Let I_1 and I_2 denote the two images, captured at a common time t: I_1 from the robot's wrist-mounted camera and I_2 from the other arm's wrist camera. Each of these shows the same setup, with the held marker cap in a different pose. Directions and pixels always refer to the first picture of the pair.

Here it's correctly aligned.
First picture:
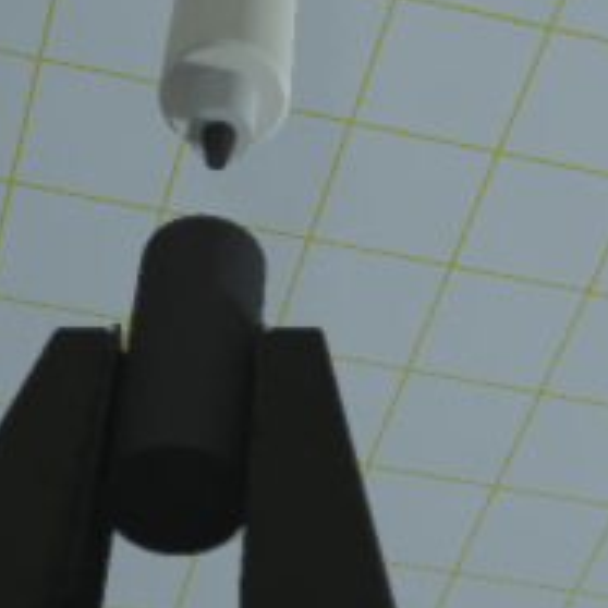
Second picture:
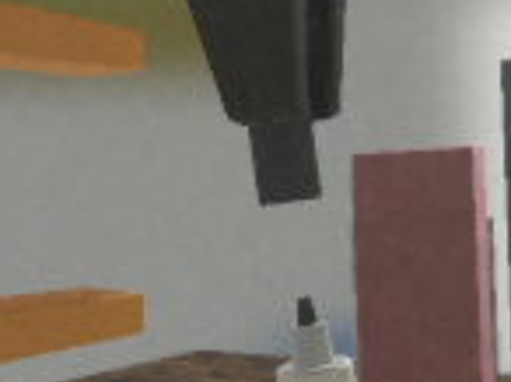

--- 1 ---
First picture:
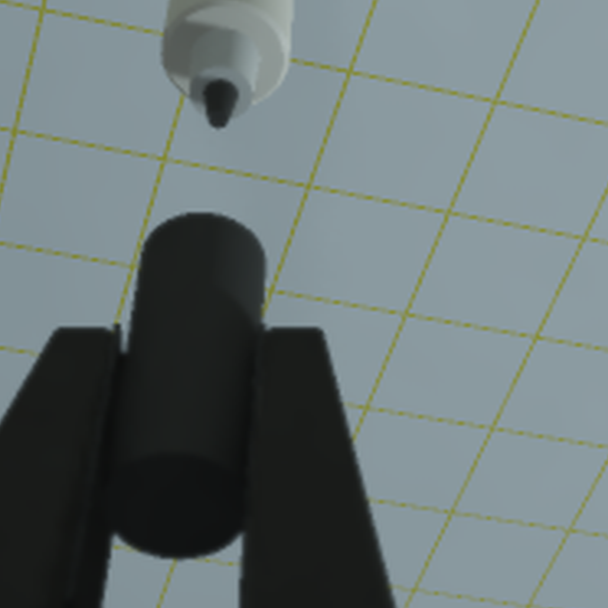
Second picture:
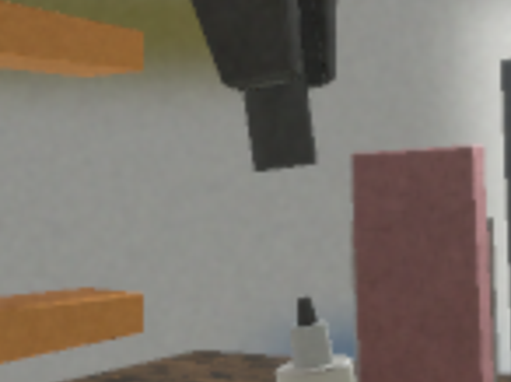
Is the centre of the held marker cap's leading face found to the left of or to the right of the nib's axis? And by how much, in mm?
0 mm
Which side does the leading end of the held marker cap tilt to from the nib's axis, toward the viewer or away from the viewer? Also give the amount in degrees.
0°
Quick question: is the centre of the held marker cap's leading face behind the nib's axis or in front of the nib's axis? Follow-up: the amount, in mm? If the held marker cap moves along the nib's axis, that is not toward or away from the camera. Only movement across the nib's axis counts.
0 mm
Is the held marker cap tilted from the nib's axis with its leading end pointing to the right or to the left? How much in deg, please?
0°
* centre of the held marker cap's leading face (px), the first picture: (203, 261)
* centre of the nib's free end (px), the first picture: (218, 119)
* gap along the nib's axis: 24 mm

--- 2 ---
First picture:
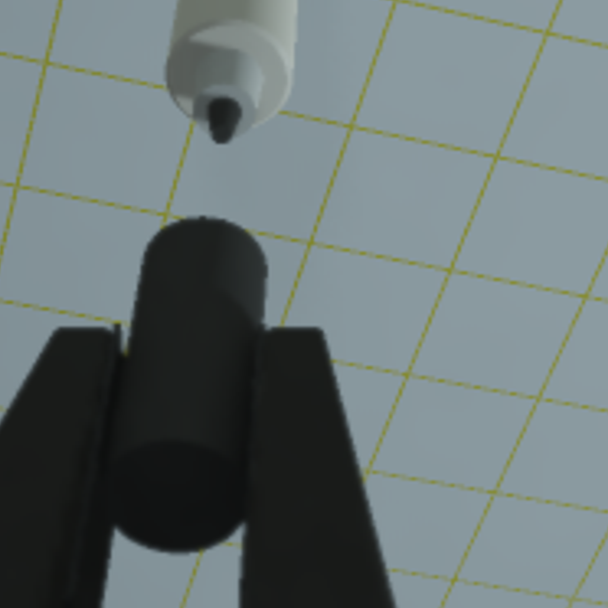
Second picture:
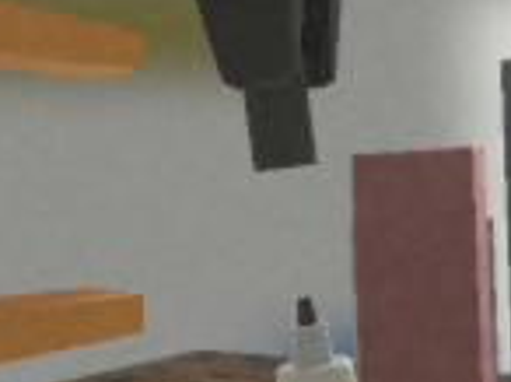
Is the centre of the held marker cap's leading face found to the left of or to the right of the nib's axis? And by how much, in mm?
0 mm
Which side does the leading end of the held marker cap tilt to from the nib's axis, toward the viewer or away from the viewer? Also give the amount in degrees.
0°
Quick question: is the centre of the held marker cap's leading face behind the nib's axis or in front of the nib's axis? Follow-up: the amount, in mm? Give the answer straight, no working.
0 mm
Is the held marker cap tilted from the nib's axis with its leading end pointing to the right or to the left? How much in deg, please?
0°
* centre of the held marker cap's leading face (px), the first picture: (205, 267)
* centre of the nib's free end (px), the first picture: (221, 135)
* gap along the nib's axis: 24 mm

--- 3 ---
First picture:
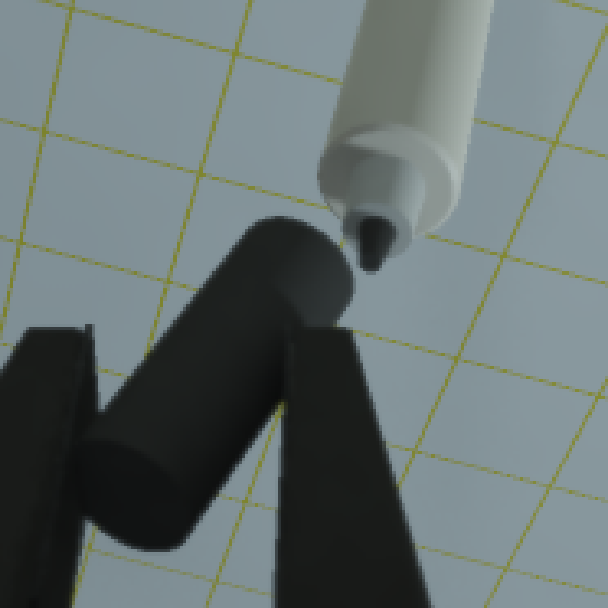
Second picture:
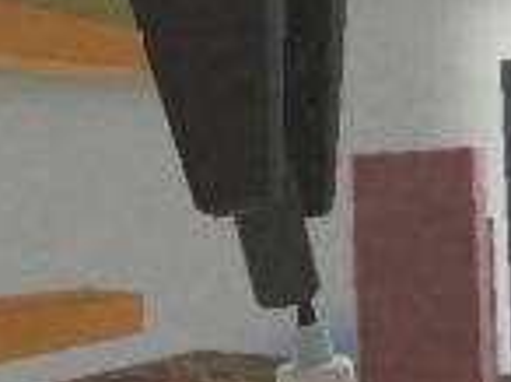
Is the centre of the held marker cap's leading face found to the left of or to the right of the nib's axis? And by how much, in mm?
6 mm left
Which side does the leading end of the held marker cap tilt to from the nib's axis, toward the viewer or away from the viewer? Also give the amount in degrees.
4° toward
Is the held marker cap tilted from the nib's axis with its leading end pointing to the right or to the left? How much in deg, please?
15° right
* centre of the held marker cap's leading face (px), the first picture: (298, 267)
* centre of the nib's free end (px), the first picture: (369, 263)
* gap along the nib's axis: 2 mm
